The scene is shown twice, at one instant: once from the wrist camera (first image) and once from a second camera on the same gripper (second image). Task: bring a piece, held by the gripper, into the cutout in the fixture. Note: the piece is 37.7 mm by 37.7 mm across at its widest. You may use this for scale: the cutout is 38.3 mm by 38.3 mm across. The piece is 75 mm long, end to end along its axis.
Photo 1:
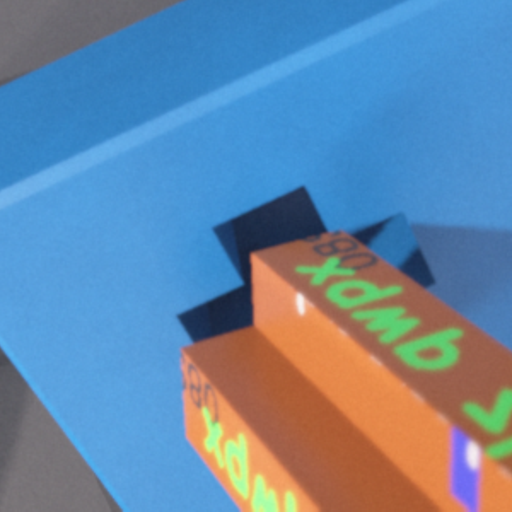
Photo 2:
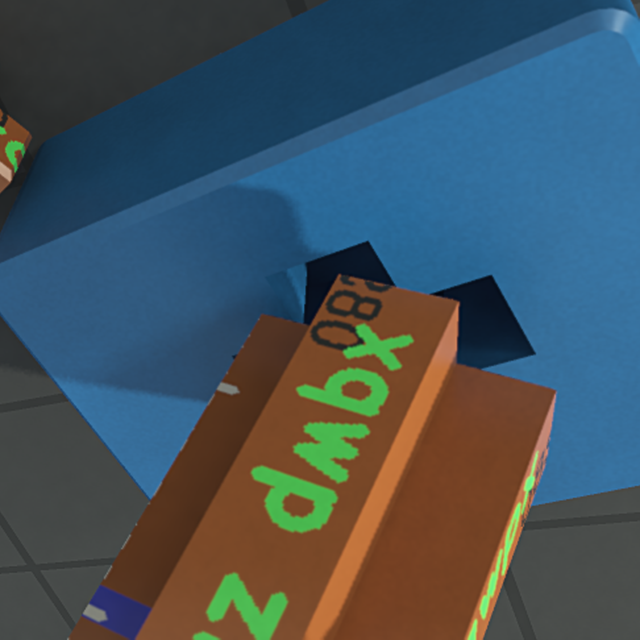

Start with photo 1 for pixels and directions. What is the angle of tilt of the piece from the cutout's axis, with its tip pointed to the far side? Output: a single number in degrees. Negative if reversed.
3
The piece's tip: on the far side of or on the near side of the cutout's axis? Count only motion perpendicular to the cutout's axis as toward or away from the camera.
Far side
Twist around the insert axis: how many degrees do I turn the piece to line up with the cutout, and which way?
25°, counterclockwise
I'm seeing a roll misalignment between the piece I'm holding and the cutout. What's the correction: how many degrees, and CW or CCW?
25° CCW
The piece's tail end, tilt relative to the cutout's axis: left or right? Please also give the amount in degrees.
21° right
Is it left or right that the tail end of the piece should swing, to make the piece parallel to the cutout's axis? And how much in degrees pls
21° left
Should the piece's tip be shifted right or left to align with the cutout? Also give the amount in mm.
4 mm right
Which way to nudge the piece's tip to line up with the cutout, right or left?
Right
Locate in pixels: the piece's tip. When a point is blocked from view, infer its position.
[296, 352]
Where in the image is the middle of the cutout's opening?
[308, 299]
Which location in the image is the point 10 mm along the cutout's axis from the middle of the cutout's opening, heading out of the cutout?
[319, 339]
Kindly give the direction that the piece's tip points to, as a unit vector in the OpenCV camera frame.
[-0.49, -0.26, 0.83]
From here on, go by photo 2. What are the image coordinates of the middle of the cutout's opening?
[376, 355]
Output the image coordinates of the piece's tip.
[400, 378]
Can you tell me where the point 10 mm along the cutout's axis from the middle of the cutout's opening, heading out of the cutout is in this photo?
[376, 403]
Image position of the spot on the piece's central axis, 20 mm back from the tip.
[346, 491]
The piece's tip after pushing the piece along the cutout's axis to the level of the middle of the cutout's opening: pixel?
[399, 338]
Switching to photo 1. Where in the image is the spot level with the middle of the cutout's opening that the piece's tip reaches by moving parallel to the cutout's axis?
[288, 318]
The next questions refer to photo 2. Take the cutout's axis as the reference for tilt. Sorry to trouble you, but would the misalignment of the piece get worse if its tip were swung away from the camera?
No
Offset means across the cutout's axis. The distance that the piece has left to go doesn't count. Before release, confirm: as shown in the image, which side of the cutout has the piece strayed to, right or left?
Right
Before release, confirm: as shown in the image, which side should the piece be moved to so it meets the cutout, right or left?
Left
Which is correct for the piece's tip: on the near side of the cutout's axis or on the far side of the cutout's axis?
Near side
